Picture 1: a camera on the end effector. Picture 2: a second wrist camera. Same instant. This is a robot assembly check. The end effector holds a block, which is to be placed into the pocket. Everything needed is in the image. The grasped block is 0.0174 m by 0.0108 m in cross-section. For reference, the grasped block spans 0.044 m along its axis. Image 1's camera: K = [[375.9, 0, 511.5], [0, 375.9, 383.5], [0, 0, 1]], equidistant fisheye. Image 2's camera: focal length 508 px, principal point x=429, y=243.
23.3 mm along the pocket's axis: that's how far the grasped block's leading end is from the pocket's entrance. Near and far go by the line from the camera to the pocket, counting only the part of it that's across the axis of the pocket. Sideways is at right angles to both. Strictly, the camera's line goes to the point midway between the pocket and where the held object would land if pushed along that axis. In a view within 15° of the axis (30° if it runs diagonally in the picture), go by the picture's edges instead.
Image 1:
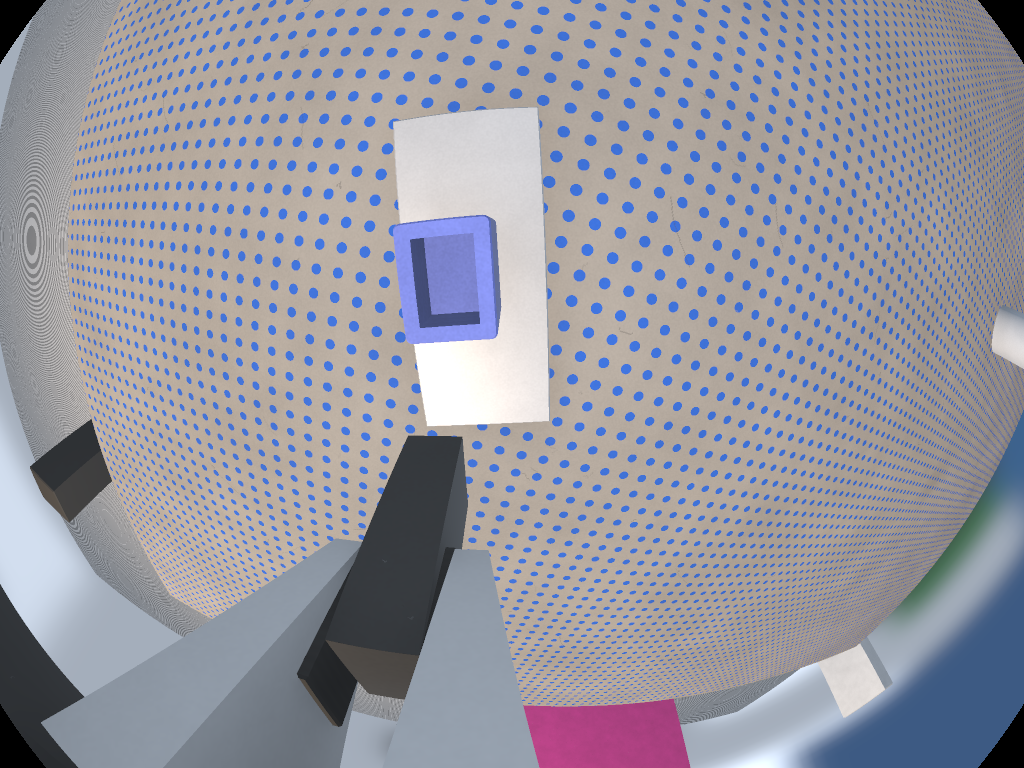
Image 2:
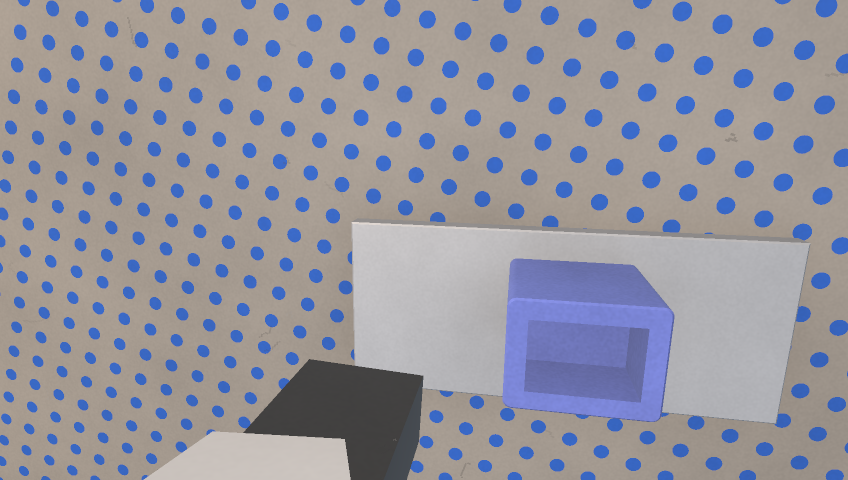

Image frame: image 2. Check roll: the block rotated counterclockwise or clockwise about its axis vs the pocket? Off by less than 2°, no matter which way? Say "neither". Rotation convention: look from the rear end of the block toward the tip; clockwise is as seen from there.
Clockwise

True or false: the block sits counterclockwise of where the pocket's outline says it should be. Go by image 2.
False.

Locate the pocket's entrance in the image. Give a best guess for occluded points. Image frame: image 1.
x=445, y=281

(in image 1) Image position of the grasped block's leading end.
x=439, y=471

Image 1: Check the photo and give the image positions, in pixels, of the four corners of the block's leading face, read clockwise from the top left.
x=408, y=435, x=462, y=436, x=468, y=504, x=419, y=502

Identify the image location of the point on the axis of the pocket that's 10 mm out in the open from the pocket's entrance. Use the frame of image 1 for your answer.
x=436, y=288

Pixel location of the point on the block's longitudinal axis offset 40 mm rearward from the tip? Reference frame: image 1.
x=395, y=650

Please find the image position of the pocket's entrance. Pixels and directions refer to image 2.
x=584, y=361

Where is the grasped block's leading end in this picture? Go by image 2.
x=364, y=400

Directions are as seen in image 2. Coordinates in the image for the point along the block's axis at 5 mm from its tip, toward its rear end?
x=353, y=418

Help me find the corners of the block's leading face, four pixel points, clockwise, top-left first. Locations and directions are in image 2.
x=309, y=358, x=423, y=375, x=419, y=441, x=308, y=423

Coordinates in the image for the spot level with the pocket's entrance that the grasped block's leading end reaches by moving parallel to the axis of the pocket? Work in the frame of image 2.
x=399, y=337

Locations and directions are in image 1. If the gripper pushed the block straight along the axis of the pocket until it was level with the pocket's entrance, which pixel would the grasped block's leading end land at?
x=454, y=417
